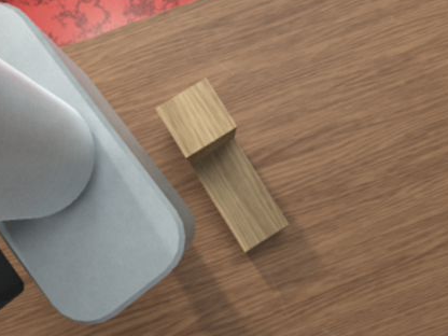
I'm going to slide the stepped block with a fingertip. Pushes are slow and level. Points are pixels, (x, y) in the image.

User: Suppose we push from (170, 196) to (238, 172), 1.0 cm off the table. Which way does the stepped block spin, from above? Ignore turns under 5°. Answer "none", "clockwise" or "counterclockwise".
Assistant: counterclockwise
